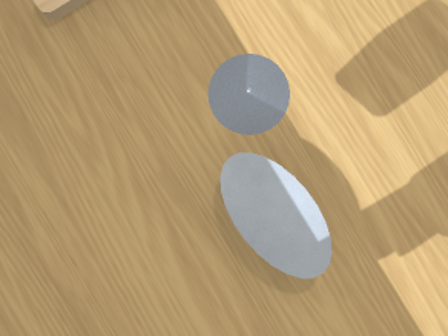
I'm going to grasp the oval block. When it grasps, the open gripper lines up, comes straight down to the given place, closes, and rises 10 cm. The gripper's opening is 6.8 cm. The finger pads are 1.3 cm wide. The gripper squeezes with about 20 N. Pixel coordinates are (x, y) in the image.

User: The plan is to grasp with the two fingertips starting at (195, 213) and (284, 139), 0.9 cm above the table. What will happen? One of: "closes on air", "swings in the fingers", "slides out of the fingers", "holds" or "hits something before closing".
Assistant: holds
